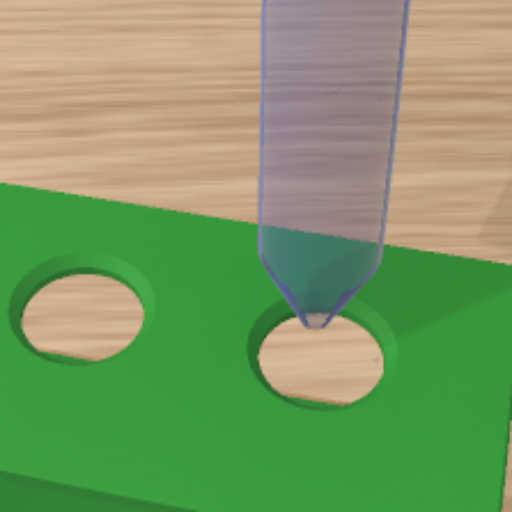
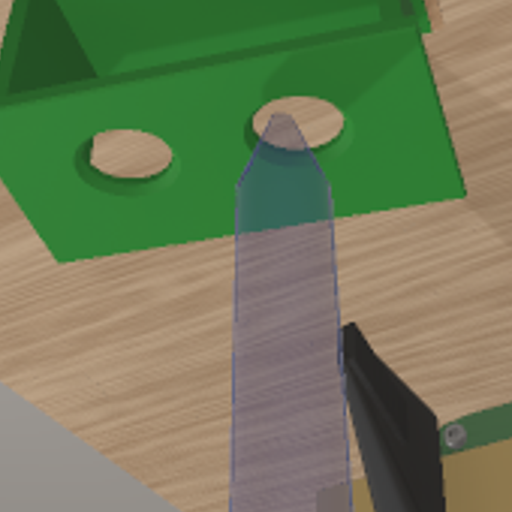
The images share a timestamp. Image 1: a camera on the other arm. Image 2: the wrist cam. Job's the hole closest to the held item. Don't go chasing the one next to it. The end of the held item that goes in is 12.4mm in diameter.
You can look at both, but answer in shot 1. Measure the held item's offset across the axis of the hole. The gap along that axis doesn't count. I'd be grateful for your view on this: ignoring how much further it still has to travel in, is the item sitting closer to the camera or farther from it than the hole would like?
farther

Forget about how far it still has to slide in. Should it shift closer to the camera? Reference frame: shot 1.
Yes
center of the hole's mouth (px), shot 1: [322, 349]
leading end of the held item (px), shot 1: [314, 318]
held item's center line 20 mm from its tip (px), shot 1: [324, 184]
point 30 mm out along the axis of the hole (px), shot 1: [344, 138]
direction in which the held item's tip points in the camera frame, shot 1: [0.05, 0.71, 0.71]
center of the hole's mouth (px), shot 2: [298, 133]
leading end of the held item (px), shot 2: [281, 119]
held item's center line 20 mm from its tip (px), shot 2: [285, 256]
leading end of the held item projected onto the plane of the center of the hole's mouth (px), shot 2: [281, 118]
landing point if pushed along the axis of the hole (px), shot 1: [314, 319]

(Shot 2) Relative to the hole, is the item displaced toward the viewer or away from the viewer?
Toward the viewer

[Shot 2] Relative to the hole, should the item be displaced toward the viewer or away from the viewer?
Away from the viewer

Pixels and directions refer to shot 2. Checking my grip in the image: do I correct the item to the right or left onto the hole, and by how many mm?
Right, 2.3 mm

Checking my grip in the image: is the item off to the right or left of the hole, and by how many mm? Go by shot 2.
Left, 2.3 mm
